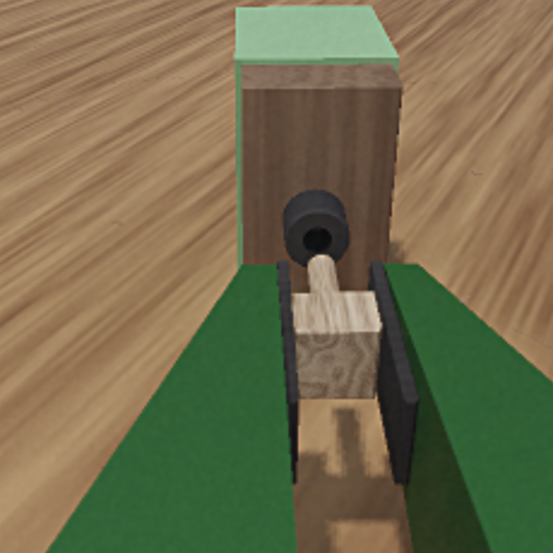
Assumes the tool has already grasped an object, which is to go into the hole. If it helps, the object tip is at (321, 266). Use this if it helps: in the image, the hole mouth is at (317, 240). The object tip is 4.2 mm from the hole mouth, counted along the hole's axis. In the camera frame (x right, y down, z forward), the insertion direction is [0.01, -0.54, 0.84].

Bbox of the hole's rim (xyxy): [302, 227, 332, 253]
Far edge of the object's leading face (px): (323, 278)
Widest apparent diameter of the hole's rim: 29 px
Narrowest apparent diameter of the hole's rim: 26 px
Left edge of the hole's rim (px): (302, 242)
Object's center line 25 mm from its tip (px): (332, 349)
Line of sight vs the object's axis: 28.0°
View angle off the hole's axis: 26.5°
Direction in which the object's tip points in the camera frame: [0.01, -0.54, 0.84]
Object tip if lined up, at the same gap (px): (319, 251)
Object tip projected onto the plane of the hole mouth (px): (319, 255)
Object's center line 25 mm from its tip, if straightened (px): (334, 349)

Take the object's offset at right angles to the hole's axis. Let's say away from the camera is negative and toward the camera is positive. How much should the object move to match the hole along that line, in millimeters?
+3 mm
